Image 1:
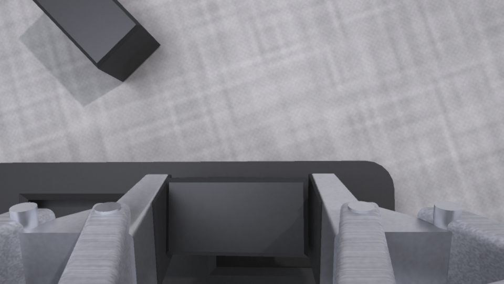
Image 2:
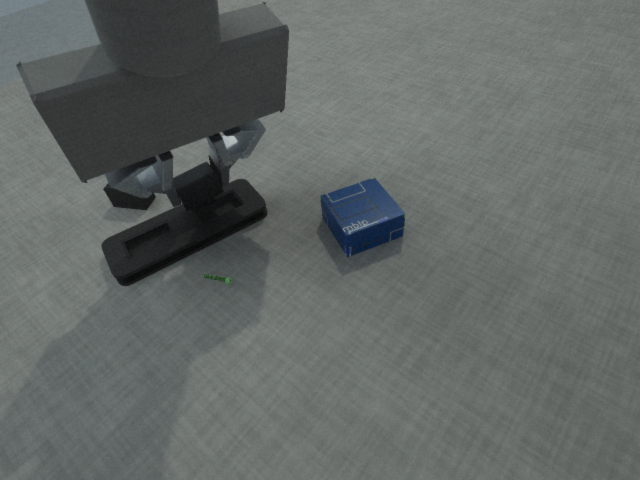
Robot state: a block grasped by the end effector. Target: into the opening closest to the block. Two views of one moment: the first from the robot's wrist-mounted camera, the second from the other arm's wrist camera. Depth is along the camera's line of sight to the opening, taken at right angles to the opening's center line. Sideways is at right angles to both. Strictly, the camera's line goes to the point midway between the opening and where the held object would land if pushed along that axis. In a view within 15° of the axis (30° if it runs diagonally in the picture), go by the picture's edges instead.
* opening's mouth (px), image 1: [274, 234]
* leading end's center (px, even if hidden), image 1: [247, 208]
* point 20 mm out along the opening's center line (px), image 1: [274, 247]
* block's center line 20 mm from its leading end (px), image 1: [236, 216]
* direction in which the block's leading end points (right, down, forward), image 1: [0.13, 0.07, 0.99]
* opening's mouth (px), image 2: [217, 206]
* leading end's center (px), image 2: [202, 196]
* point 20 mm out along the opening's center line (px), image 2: [210, 186]
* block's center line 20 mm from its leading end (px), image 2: [192, 177]
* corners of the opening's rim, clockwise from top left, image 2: [193, 208], [231, 191], [241, 203], [202, 222]
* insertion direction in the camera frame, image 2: [0.08, 0.68, 0.73]
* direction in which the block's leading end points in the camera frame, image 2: [0.14, 0.66, 0.74]
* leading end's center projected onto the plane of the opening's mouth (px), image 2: [205, 204]
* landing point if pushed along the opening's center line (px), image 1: [249, 205]
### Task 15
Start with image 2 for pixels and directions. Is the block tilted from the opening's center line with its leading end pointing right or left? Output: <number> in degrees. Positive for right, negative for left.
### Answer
4
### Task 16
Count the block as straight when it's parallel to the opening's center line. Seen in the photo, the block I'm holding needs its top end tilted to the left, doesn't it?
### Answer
No
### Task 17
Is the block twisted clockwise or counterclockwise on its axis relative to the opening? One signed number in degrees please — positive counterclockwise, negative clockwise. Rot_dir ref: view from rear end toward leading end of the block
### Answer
0
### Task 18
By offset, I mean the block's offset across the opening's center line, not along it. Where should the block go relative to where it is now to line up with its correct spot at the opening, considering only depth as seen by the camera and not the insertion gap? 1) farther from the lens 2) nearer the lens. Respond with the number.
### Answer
2
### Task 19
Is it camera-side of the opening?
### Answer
No.
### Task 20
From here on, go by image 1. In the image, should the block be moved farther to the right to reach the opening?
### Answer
Yes
